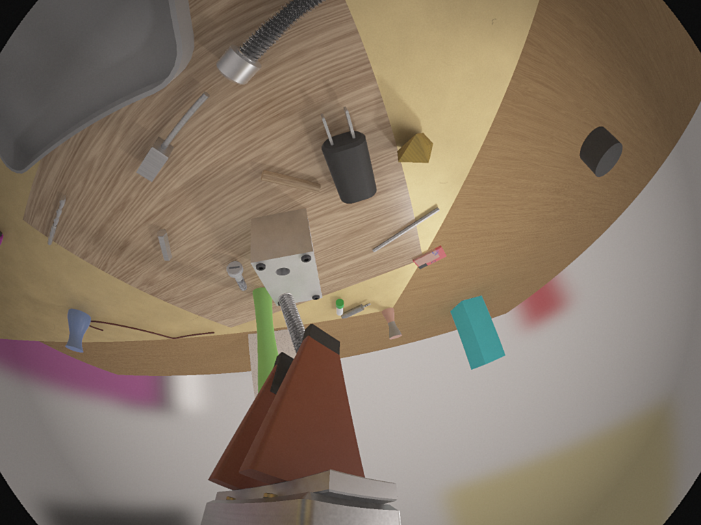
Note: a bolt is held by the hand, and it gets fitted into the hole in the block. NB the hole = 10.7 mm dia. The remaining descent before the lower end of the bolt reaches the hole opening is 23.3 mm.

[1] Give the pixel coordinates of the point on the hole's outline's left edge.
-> (275, 272)
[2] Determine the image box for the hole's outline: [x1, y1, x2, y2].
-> [275, 267, 290, 275]
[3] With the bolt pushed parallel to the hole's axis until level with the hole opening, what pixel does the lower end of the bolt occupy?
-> (282, 267)
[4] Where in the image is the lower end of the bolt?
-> (285, 297)
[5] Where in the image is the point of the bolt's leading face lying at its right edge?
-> (292, 295)
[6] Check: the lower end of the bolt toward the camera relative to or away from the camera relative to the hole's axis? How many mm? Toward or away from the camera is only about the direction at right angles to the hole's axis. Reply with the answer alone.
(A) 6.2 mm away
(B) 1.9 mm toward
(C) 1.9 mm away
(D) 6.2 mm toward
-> D
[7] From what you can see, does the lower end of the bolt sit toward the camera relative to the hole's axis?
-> Yes
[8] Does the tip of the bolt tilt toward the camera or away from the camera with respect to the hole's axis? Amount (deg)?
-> Away, 12 deg
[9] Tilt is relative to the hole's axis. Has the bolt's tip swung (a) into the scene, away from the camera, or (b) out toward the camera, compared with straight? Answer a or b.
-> a
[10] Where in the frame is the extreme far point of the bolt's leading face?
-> (286, 301)
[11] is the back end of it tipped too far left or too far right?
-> right
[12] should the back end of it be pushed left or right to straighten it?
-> left
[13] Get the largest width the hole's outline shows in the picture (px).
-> 15 px
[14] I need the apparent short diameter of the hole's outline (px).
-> 8 px
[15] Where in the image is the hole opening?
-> (282, 271)
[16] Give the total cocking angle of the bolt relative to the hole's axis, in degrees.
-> 15 deg
